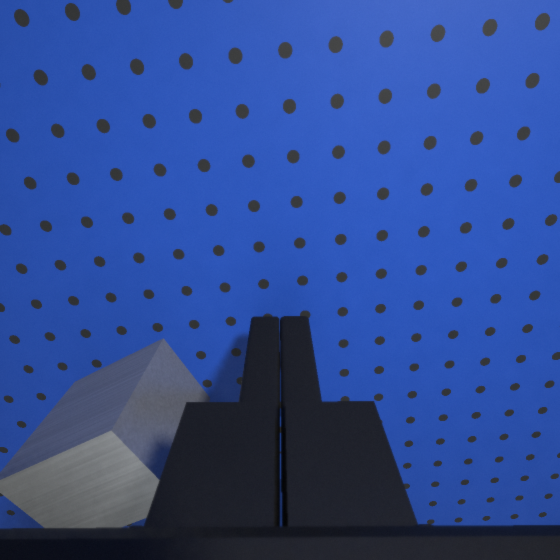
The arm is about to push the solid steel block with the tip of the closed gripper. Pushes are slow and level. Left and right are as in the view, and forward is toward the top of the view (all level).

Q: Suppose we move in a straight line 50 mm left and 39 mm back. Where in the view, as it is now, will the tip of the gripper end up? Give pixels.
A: (157, 412)

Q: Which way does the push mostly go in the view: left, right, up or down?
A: left

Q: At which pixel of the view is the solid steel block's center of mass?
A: (120, 433)

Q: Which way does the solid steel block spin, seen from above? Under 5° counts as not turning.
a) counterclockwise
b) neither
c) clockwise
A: c
